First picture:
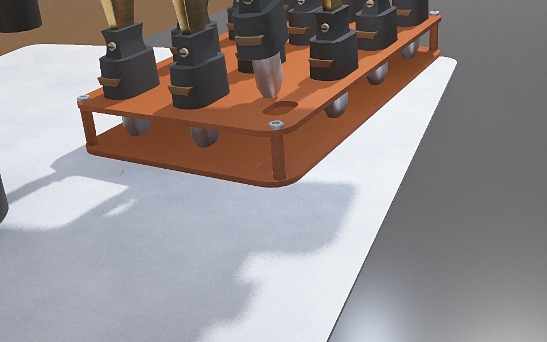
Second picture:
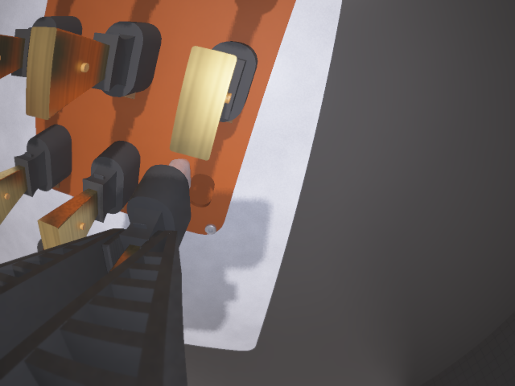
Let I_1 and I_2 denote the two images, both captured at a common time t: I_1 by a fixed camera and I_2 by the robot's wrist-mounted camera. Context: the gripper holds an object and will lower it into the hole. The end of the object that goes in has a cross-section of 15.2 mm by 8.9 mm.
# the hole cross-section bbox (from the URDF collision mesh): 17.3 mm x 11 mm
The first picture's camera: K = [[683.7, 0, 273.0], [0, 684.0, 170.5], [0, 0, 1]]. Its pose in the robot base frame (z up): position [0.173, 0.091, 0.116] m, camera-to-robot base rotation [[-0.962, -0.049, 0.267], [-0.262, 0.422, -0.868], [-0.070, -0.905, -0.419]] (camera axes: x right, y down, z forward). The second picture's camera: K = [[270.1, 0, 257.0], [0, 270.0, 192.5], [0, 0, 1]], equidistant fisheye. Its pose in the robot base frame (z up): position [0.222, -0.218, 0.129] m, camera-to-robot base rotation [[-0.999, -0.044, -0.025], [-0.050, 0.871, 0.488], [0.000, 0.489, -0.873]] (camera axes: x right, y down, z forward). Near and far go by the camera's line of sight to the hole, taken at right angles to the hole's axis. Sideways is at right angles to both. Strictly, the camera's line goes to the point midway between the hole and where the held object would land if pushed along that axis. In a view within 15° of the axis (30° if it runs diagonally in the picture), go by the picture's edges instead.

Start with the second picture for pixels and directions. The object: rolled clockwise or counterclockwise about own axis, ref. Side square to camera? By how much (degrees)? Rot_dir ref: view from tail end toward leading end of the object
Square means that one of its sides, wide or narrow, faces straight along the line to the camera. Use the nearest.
26.9° counterclockwise
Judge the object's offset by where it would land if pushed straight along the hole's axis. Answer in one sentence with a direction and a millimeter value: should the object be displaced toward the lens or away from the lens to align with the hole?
It should be displaced 7.8 mm away from the lens.
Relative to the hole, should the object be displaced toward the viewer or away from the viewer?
Away from the viewer
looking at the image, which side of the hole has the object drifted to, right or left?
left
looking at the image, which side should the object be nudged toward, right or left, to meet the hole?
right
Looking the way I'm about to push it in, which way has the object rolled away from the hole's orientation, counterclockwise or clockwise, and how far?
Counterclockwise, 11.5°.
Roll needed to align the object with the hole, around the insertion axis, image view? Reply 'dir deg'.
cw 11.5
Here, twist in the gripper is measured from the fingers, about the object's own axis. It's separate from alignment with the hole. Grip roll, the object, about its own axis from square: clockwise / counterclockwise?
clockwise
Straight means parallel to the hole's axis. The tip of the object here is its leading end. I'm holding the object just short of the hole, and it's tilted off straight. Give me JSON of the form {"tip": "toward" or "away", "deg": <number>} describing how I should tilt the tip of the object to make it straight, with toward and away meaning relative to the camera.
{"tip": "away", "deg": 7.8}
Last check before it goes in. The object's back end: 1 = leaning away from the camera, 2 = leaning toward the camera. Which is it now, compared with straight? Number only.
1
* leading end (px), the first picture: x=271, y=93
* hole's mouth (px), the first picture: x=280, y=108
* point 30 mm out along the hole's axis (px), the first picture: x=275, y=34
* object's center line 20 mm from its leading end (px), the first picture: x=264, y=48
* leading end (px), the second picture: x=183, y=168
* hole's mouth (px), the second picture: x=200, y=191
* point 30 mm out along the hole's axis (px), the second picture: x=186, y=231
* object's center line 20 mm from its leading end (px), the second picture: x=169, y=196
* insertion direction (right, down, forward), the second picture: [0.00, -0.49, 0.87]
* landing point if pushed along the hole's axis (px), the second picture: x=184, y=166
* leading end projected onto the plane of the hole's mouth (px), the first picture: x=272, y=97
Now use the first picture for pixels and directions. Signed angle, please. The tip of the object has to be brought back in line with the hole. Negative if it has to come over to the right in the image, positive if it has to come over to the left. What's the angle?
4.8°
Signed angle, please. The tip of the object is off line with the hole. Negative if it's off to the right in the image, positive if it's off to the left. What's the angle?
-4.8°
